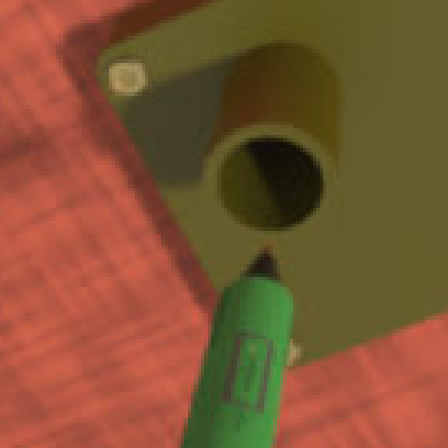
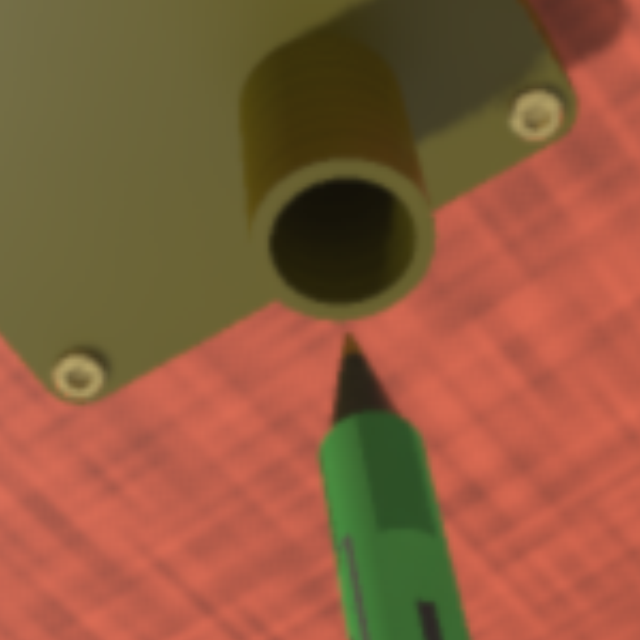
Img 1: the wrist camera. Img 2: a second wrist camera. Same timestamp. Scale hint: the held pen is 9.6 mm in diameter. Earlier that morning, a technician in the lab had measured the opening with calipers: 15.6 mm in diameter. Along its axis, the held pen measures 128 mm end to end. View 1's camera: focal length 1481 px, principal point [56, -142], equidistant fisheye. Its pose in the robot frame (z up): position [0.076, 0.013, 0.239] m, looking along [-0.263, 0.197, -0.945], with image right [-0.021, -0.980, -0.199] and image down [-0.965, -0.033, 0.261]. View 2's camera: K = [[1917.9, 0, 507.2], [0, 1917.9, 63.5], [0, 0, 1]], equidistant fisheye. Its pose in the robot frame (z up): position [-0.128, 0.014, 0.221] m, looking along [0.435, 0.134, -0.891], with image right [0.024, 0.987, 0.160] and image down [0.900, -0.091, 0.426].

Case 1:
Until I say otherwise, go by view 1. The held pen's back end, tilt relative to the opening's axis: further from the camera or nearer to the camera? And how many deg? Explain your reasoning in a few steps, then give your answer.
Leading end at [268, 246]
30 mm back along its center line: [244, 361]
If it were straight, that would be at [249, 373]
The difference has a component of 11.1 px nearer to the camera
At about 6.94 px/mm, that's 11.1 / 6.94 = 1.6 mm
Its back end leans asin(1.6 / 30) = 3° that way, so its leading end points further from the camera
=> nearer, 3°
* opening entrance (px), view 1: [270, 184]
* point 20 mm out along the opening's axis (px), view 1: [259, 253]
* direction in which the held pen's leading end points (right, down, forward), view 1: [0.22, -0.21, 0.95]
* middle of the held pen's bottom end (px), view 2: [348, 337]
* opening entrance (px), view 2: [343, 242]
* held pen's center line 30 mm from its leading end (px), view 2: [390, 546]
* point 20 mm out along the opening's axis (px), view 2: [361, 347]
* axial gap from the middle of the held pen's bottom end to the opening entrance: 18.0 mm
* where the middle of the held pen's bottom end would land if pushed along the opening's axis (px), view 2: [333, 243]
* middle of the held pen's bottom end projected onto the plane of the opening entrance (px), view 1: [277, 185]
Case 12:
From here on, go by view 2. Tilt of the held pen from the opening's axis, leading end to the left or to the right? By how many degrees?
left, 1°
